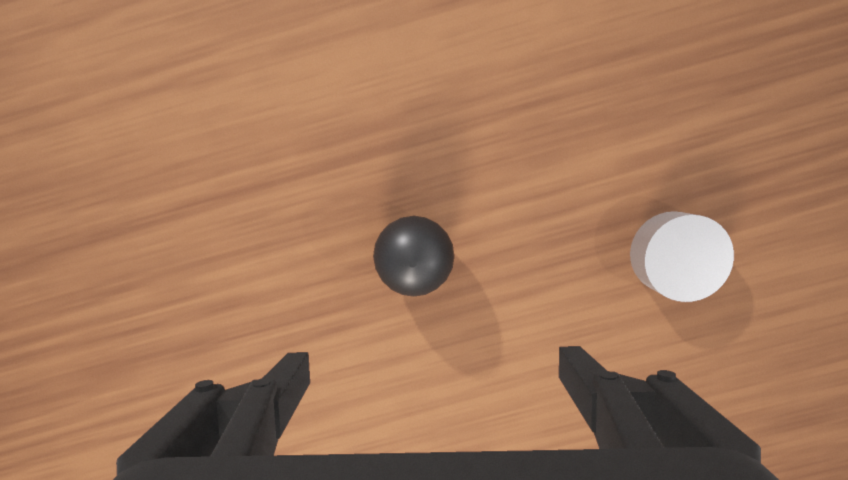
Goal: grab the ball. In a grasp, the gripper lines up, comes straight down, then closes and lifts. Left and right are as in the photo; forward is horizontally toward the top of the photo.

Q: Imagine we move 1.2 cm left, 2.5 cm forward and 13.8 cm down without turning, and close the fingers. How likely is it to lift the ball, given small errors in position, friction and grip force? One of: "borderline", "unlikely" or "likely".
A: borderline
